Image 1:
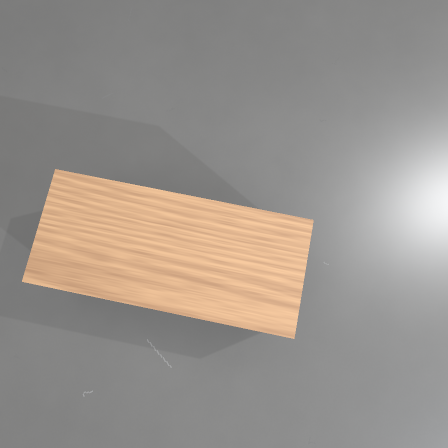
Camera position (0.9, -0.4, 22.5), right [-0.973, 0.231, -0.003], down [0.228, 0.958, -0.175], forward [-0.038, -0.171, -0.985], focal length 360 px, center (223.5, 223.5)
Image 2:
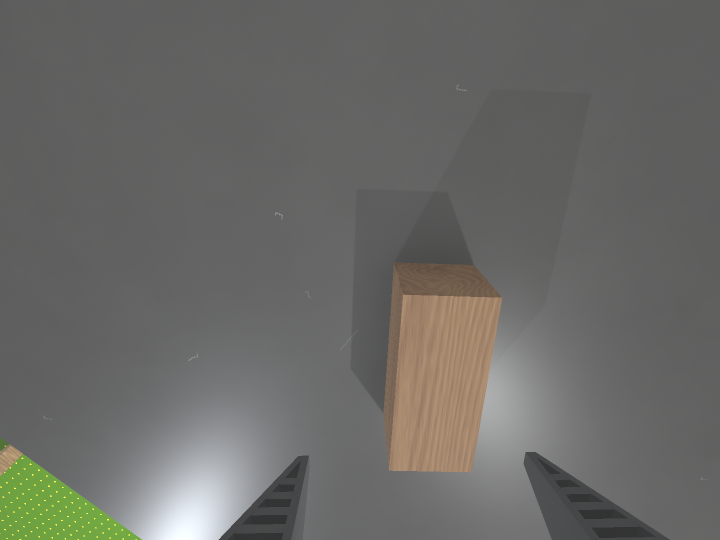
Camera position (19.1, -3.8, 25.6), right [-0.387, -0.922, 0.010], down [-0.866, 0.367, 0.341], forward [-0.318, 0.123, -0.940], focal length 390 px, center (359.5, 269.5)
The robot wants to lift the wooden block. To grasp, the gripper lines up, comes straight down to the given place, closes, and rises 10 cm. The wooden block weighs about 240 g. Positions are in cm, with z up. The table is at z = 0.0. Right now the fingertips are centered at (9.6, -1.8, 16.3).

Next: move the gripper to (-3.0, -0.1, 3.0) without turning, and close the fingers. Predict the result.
It's held firmly, and lifts cleanly.

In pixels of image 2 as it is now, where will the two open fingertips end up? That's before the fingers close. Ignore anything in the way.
(381, 444) and (470, 443)

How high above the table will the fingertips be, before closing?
3.0 cm
